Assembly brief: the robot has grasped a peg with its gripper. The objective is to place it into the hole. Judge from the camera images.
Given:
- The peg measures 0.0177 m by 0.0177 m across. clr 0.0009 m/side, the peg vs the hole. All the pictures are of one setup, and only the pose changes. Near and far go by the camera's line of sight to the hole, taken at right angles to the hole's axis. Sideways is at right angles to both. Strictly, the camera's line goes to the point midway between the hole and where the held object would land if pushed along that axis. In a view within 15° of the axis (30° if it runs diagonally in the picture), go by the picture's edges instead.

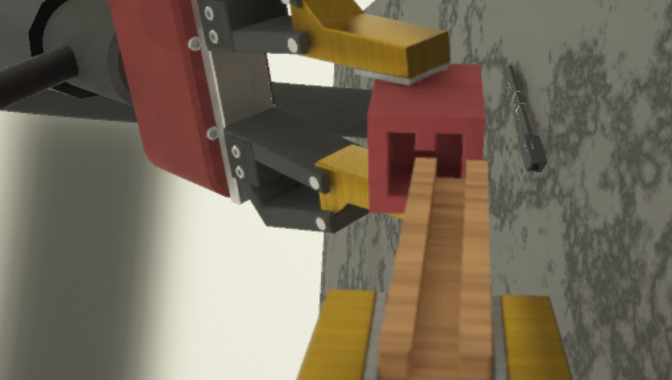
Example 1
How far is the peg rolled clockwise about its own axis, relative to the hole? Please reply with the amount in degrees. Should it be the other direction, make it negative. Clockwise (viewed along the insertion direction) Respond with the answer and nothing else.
0
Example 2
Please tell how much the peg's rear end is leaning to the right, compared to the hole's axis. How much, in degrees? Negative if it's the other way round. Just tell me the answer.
-2
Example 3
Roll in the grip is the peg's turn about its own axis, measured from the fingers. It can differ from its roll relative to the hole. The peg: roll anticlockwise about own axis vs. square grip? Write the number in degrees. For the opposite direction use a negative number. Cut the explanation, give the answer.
0

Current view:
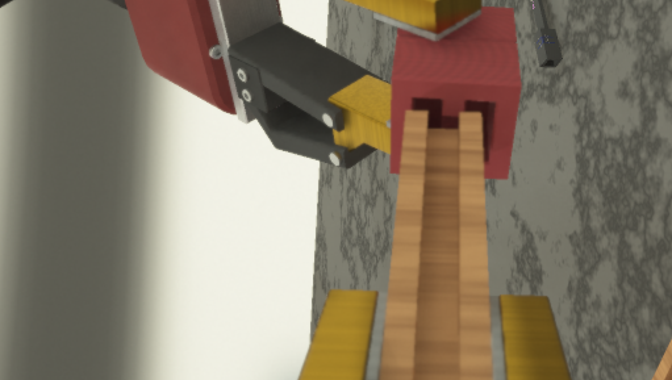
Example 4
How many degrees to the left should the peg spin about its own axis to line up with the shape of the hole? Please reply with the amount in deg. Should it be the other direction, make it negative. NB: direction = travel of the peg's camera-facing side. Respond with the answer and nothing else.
-2
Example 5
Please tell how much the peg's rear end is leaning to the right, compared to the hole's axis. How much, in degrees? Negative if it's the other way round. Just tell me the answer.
0
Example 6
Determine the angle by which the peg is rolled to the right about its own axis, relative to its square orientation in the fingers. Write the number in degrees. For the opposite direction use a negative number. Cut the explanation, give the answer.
0

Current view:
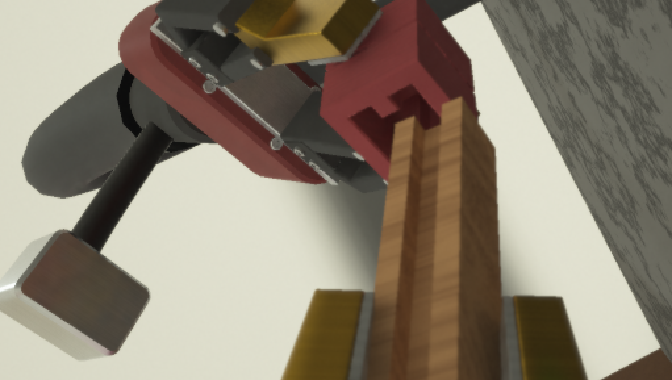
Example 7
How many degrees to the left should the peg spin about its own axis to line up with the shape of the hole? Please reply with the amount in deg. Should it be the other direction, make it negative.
4
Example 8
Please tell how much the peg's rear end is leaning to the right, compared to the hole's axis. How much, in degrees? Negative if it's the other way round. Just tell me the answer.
-4
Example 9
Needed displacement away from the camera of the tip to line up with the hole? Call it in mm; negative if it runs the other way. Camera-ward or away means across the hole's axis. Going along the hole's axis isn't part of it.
8.9
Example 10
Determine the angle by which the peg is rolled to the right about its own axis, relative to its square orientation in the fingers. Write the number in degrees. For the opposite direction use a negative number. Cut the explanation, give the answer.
-30

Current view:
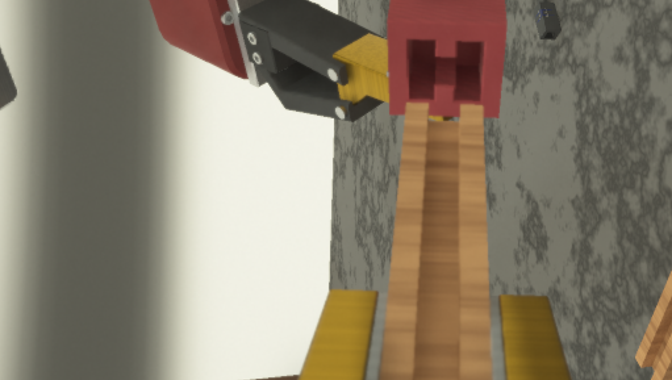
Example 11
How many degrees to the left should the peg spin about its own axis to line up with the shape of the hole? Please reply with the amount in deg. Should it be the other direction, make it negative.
0
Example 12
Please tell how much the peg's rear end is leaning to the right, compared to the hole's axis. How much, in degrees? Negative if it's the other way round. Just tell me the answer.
0
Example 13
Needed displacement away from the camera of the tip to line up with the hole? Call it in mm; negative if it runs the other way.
0.0
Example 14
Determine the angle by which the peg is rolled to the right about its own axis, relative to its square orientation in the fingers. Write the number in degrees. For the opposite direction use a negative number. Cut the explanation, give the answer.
0

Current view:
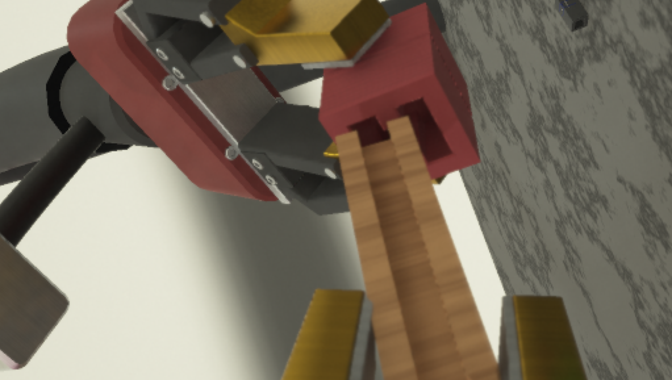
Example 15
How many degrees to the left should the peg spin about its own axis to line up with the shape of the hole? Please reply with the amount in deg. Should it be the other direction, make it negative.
13
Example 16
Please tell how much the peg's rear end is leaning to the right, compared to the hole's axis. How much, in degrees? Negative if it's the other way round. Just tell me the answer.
9
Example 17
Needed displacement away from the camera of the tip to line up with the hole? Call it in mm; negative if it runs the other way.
0.1
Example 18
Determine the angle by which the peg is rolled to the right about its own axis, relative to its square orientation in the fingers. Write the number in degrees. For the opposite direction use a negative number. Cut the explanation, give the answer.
-12

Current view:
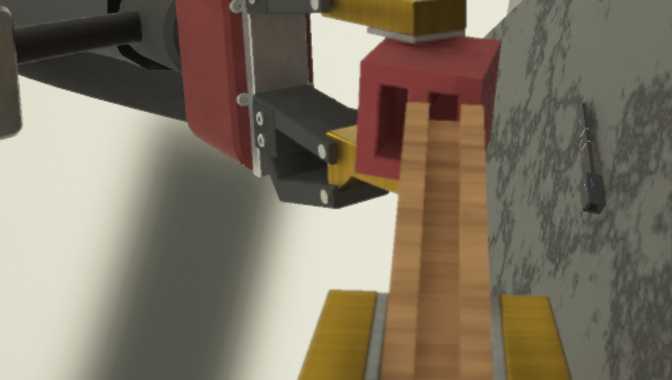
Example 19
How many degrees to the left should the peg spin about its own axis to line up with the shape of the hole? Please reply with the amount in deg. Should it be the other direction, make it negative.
-1
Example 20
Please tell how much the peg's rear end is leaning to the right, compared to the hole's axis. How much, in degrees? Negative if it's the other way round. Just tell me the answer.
18
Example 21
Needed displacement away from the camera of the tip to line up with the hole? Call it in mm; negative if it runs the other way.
5.0
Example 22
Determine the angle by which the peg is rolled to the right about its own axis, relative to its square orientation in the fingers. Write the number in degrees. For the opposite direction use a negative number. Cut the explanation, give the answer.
1

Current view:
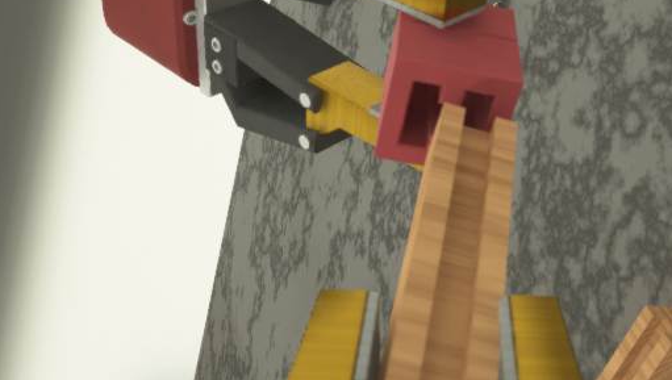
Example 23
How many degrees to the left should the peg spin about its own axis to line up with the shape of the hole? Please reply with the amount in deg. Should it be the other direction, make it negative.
2
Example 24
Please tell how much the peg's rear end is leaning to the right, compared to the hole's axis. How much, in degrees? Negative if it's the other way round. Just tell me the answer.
-7
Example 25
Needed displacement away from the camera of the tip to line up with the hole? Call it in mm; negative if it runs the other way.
-2.8
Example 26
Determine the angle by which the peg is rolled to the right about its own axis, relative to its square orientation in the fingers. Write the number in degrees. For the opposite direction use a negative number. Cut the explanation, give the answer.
13
